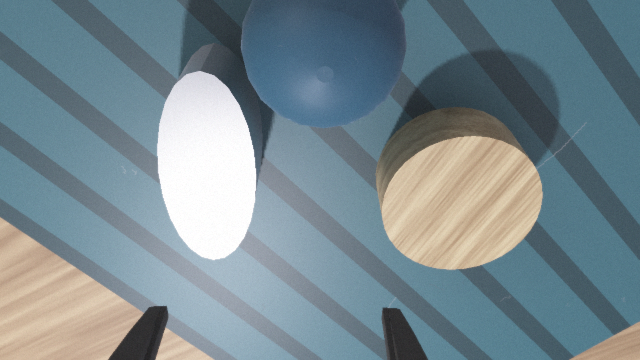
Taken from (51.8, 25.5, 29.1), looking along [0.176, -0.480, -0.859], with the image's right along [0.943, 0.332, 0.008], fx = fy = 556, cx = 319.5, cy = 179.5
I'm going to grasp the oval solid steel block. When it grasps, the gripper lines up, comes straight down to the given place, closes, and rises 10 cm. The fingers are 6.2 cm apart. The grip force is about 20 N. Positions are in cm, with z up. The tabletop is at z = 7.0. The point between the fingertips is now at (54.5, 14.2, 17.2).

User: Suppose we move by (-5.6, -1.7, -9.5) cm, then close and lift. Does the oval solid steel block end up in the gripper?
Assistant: No.

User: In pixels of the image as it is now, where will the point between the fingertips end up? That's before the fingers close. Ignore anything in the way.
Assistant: (154, 151)

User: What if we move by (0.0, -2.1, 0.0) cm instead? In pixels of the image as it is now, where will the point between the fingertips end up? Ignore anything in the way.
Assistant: (255, 358)

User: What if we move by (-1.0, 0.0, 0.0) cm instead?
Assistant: (241, 303)

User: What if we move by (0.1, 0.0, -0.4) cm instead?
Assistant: (279, 302)

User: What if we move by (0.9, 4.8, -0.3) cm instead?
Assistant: (364, 182)
